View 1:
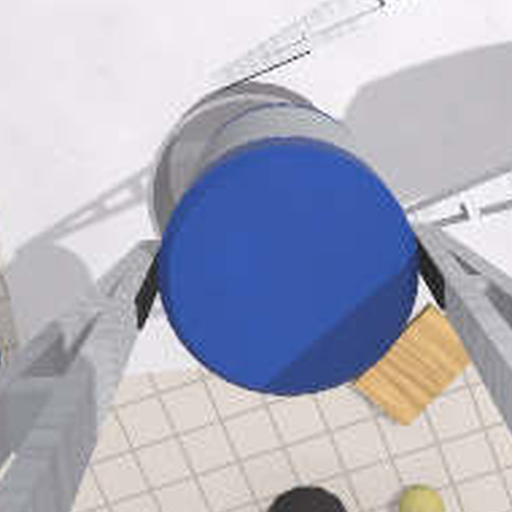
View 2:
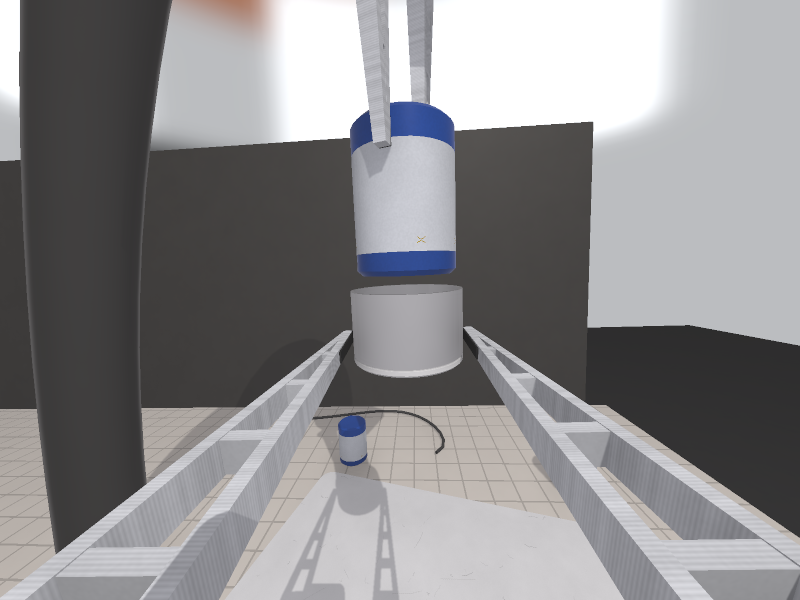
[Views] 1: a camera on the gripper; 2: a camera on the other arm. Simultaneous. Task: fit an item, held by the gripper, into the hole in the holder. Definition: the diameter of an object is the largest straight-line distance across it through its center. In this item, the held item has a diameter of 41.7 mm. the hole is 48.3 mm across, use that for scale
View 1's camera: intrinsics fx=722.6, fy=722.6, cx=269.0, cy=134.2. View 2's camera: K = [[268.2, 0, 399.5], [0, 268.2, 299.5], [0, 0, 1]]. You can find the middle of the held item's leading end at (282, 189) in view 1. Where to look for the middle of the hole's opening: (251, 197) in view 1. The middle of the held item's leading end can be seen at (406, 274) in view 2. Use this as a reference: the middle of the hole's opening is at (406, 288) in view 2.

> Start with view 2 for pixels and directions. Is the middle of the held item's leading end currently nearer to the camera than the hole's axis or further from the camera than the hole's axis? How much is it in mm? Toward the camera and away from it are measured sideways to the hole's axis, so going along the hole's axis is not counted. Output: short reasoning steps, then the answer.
View 2: leading end at (406, 274), hole at (406, 288)
View 1: leading end at (282, 189), hole at (251, 197)
Let g be the gap along the axis, d the offset away from view 2's camera, and s the offset to the right in view 2
s ≈ 0.5 mm
In view 2 it looks 6.2 mm out along the axis: 1.0 g + 0.09 d = 6.2
In view 1 it looks 7.2 mm across the axis (right is positive): -0.87 d - 0.49 s = 7.2
Solving: g = 7.0 mm, d = -8.6 mm
Answer: Nearer, 8.6 mm
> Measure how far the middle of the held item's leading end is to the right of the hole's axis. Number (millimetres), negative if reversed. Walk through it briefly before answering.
Leading end at (406, 274), hole at (406, 288)
Gap along the axis ≈ 7.0 mm
Pushed straight in, it lands at (407, 290)
Its miss has a component of 1.1 px to the right
Scale that way ≈ 2.22 px/mm
Offset = 1.1 / 2.22 = 0.5 mm
Answer: +0.5
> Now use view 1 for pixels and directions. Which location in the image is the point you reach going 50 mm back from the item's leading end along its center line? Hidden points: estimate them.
(287, 261)
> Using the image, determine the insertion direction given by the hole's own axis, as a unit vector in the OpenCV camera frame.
[0.00, -0.17, 0.99]
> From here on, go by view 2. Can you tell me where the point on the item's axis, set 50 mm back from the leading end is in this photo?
(402, 151)
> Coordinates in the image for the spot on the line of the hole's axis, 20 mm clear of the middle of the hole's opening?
(404, 245)
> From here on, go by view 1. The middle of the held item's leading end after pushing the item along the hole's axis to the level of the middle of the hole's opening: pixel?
(282, 182)
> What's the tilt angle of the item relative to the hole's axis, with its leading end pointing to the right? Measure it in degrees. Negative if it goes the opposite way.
0
